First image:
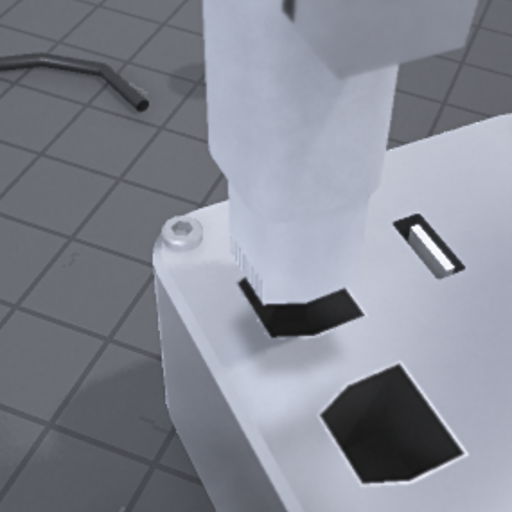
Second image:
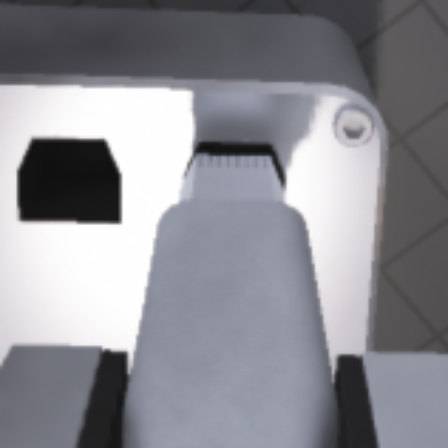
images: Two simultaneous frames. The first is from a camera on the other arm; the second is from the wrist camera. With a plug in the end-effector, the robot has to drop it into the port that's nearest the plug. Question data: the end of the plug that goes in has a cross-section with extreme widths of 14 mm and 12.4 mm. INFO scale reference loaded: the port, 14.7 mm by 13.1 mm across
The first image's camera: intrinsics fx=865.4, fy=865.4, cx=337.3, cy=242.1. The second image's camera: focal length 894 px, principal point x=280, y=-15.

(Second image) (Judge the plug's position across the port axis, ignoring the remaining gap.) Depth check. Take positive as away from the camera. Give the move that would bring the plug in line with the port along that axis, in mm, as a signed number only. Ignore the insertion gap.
+1.7
